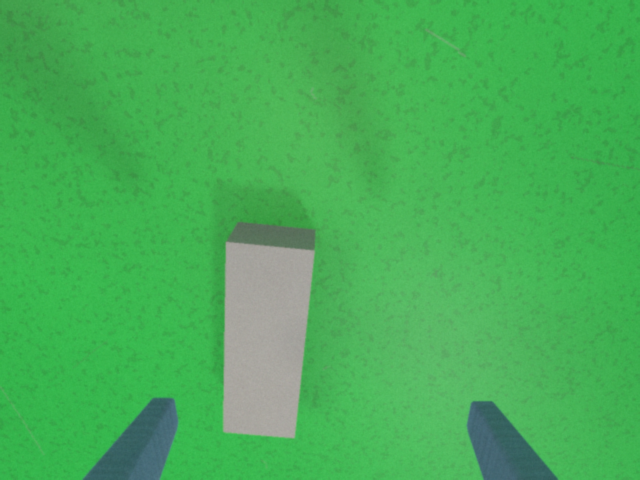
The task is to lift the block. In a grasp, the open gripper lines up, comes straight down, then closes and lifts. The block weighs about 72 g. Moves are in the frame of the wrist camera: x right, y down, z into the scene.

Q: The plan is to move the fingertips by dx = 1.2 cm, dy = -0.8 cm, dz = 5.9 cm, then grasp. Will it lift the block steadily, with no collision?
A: No

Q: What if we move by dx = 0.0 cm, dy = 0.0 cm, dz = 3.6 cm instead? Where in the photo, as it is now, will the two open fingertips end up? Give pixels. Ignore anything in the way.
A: (208, 373) and (435, 375)

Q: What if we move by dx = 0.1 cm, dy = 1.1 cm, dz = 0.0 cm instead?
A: (180, 447) and (472, 450)

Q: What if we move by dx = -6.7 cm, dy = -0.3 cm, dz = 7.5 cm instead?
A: (96, 341) and (278, 343)

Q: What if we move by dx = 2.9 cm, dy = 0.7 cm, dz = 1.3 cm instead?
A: (272, 414) and (538, 417)

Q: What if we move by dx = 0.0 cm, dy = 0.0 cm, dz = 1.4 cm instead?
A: (191, 393) and (453, 396)

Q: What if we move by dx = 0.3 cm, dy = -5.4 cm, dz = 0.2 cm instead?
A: (189, 238) and (476, 240)
